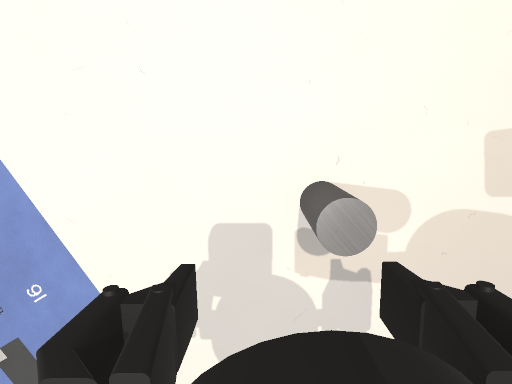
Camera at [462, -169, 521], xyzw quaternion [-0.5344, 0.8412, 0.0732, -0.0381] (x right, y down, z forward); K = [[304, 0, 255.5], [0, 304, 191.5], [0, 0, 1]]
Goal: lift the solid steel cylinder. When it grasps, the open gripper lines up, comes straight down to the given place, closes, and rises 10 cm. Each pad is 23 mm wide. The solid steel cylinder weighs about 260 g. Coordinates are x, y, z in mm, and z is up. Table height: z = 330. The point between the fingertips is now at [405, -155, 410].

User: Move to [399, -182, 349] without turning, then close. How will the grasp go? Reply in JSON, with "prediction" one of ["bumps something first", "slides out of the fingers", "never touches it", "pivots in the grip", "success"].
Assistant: {"prediction": "success"}

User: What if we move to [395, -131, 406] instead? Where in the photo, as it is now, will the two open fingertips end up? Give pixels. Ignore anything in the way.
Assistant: [158, 330] and [332, 328]

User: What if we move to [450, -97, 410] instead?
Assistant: [13, 251] and [197, 248]

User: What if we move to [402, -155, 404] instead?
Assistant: [202, 290] and [377, 289]

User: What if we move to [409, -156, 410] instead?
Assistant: [195, 281] and [380, 279]

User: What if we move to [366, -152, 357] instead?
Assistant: [242, 305] and [366, 304]

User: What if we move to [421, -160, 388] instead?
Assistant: [201, 233] and [360, 231]

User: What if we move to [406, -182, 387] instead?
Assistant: [258, 242] and [415, 240]

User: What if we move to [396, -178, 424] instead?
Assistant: [260, 307] and [471, 305]
